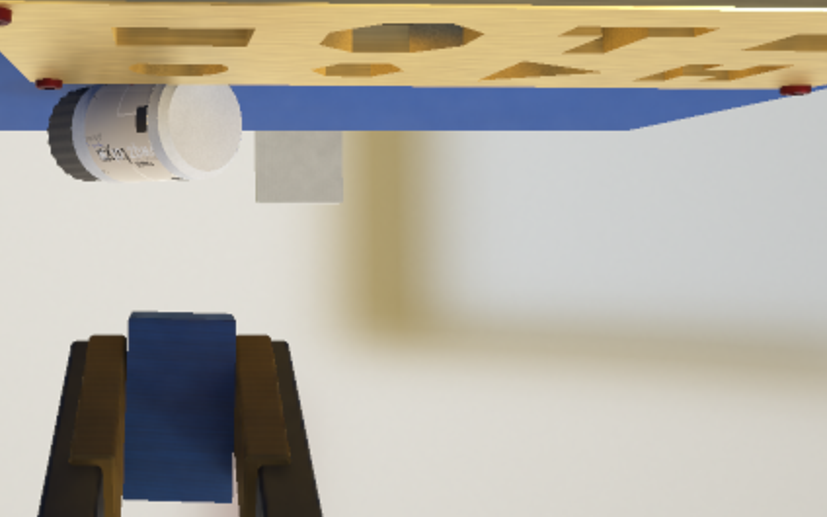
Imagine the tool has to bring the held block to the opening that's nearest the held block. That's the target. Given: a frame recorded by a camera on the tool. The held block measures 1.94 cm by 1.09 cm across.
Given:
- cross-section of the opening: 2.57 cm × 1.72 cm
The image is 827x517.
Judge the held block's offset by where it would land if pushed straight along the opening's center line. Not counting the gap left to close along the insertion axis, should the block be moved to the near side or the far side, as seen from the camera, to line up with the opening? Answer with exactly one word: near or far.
near
